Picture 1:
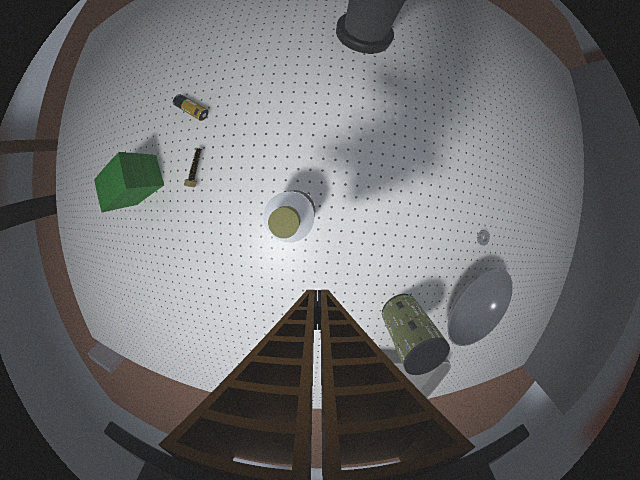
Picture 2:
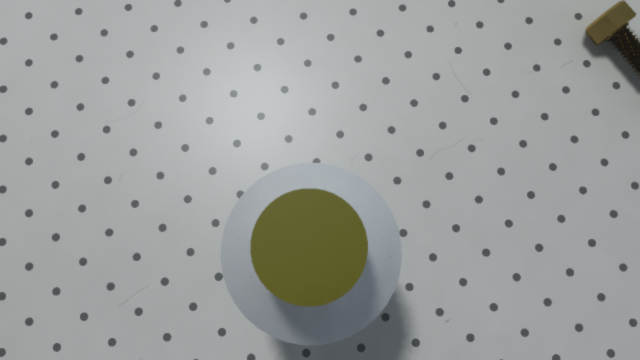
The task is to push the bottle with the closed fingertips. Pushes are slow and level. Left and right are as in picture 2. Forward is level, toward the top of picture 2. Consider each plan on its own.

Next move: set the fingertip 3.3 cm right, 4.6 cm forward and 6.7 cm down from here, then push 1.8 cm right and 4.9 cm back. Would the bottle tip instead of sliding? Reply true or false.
true

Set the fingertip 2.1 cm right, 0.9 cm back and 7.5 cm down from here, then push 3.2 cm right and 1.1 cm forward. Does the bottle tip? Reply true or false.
true

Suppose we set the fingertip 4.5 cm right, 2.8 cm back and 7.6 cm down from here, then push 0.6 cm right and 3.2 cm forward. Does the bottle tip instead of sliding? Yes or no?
Yes

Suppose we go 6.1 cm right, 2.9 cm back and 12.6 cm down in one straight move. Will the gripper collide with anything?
Yes.

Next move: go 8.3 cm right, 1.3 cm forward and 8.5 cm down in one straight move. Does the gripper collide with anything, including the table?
Yes
